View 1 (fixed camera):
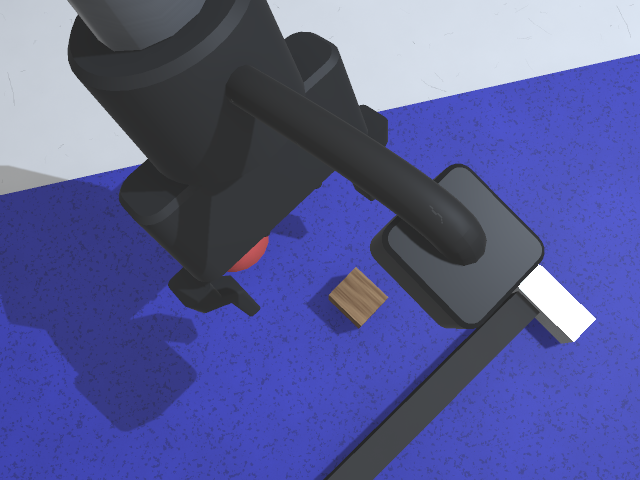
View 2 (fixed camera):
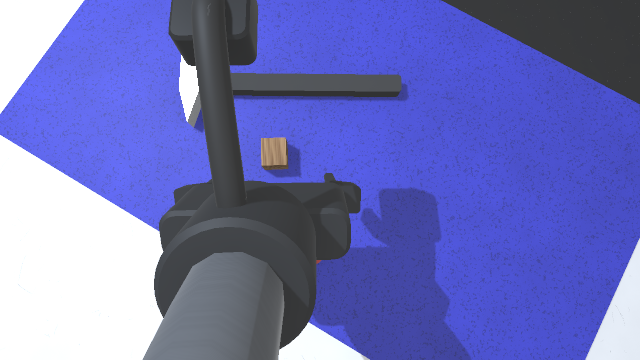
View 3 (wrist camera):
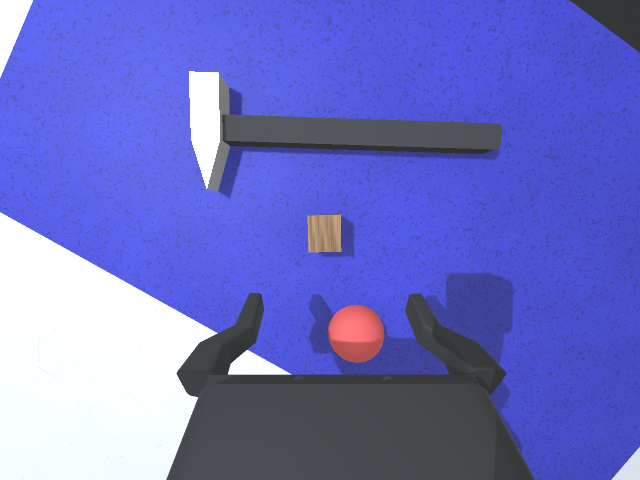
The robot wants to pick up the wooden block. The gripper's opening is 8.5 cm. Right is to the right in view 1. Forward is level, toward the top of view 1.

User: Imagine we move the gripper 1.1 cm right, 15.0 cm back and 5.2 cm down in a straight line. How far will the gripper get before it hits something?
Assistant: About 14.7 cm
